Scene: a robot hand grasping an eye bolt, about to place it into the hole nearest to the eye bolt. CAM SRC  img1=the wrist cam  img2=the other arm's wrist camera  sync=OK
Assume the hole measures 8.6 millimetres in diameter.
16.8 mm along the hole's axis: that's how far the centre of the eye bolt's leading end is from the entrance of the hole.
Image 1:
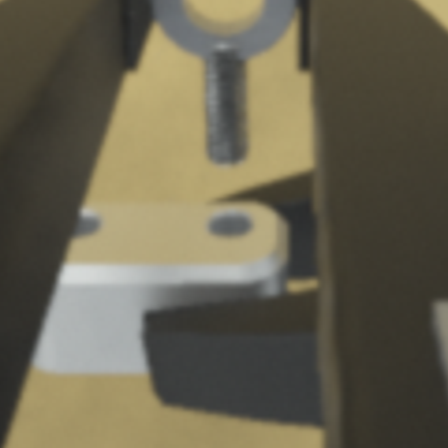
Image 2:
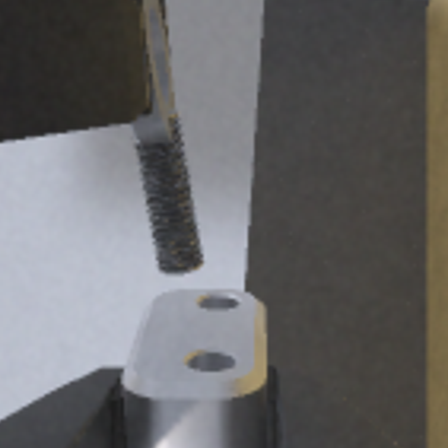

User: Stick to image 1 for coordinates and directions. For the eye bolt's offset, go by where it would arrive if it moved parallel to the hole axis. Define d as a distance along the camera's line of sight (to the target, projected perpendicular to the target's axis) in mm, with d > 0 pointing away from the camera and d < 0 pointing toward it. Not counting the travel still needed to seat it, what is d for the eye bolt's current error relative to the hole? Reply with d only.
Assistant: -5

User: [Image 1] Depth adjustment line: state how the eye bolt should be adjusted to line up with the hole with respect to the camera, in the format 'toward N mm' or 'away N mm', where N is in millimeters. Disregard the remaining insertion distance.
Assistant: away 5 mm

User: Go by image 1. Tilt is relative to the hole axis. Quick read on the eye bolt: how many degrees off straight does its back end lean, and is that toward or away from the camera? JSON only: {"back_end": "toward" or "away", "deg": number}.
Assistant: {"back_end": "toward", "deg": 7}

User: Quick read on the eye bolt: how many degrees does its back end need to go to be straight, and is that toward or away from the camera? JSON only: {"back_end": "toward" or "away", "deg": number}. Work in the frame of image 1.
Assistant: {"back_end": "away", "deg": 7}
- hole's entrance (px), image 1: x=230, y=223
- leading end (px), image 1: x=227, y=154
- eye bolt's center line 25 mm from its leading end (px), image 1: x=225, y=31
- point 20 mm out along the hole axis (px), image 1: x=228, y=127
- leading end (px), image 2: x=181, y=267
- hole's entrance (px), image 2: x=211, y=359
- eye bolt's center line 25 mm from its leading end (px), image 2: x=153, y=109
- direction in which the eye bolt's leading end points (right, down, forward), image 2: [0.13, 0.87, 0.47]
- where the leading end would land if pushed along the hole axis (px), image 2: x=185, y=359
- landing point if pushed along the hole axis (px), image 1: x=229, y=236
